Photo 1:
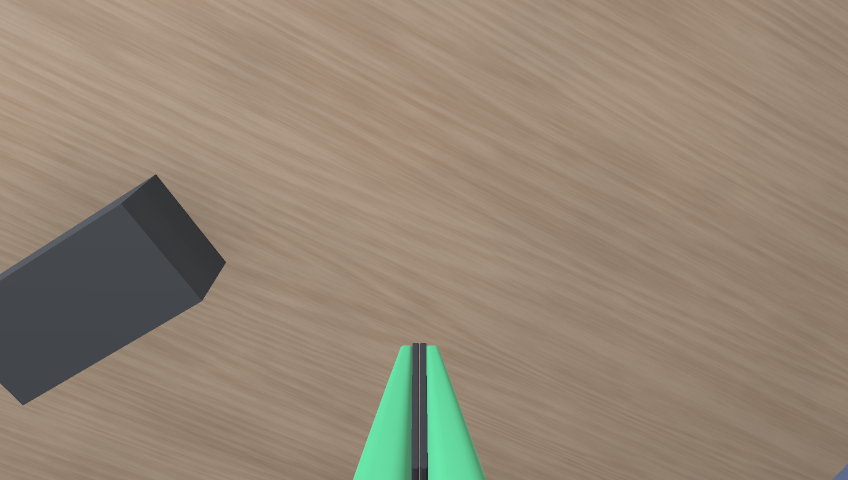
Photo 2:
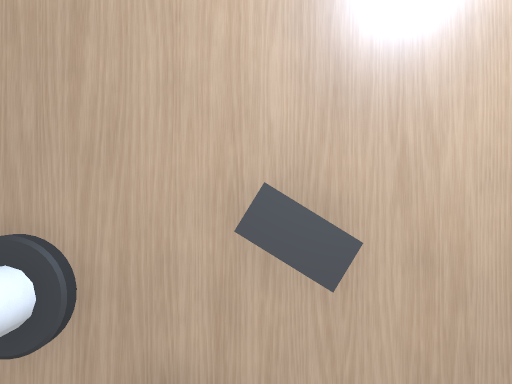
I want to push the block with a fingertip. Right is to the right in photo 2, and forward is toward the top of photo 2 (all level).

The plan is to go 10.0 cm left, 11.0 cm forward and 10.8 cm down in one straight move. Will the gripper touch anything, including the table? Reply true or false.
true
